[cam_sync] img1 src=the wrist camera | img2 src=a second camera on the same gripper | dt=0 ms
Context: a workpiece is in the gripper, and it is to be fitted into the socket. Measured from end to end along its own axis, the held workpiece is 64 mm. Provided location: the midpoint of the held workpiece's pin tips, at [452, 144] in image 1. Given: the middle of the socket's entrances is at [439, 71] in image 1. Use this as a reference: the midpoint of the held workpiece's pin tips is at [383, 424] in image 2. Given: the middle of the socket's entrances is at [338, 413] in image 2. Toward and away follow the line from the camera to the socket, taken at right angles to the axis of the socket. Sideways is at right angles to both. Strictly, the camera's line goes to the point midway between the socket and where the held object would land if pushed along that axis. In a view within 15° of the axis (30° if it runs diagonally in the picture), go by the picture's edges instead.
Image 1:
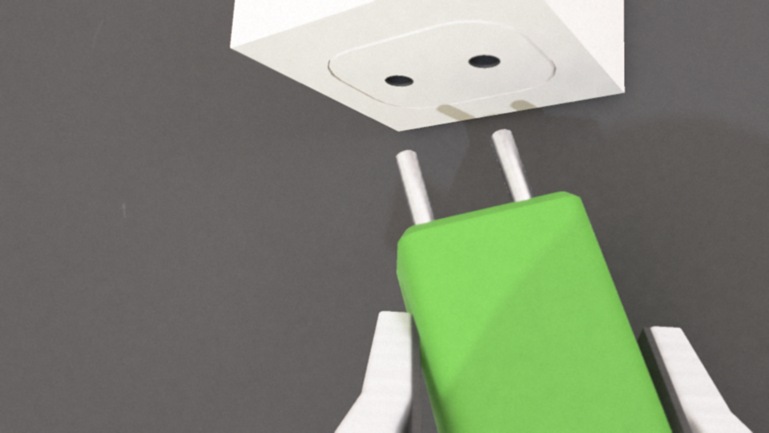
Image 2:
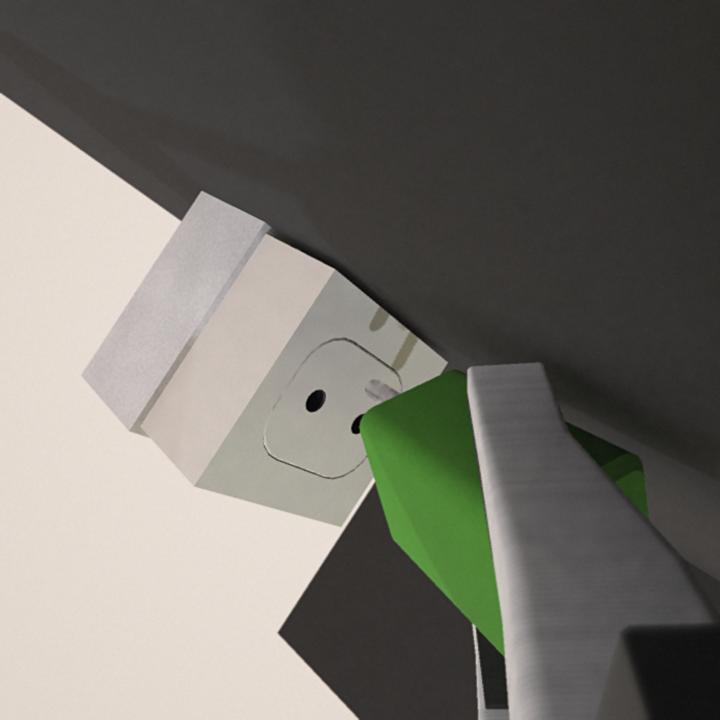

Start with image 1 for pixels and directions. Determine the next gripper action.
Swing the workpiece's back end 18 degrees left and 11 degrees away from the camera, pivoting on its tip. Roll it 37 degrees counterclockwise, as seen from its back end. Shift the workpiece 3.0 mm left and 2.9 mm towards the camera. Then guide it straight in.
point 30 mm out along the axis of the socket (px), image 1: [433, 225]
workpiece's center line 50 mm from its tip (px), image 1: [536, 406]
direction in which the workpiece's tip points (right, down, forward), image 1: [-0.24, -0.90, 0.36]
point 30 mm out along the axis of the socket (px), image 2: [428, 479]
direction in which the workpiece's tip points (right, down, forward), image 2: [-0.43, -0.25, 0.87]
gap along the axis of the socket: 13.4 mm
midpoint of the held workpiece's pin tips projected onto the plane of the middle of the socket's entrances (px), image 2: [345, 397]
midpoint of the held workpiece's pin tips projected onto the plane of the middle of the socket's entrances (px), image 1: [455, 78]
